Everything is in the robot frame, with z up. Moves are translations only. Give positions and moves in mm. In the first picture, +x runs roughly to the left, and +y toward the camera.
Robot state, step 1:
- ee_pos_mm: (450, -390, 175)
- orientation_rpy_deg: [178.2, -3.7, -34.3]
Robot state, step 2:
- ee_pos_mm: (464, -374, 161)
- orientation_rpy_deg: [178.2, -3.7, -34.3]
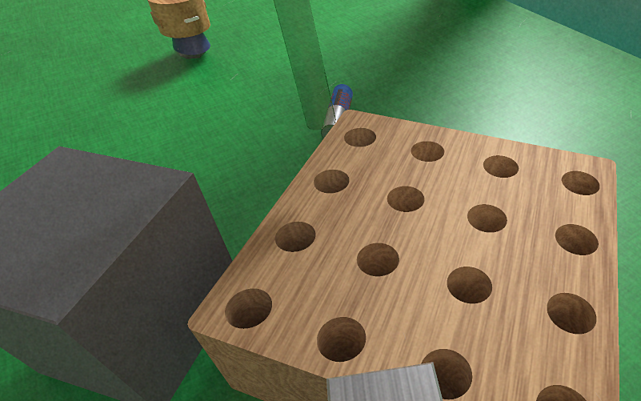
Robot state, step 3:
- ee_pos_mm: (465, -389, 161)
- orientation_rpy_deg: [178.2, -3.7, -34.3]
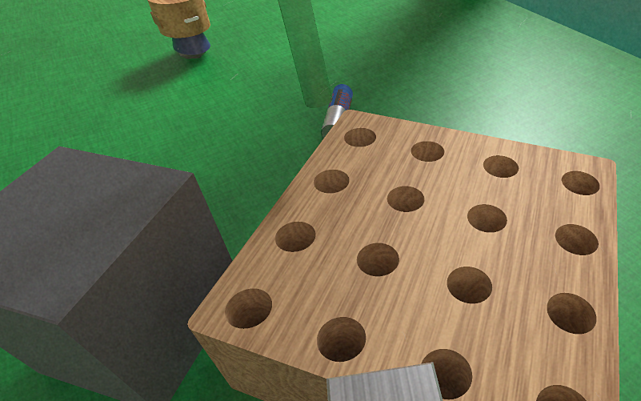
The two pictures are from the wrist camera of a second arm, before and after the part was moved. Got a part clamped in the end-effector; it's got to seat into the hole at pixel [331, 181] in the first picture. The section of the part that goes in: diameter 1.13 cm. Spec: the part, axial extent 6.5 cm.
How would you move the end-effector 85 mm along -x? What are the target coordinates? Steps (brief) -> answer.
Now at (465, -389, 161)
Move by (-85, 0, 0)
x: 465 - 85 = 380
y: -389 + 0 = -389
z: 161 + 0 = 161
Final answer: (380, -389, 161)
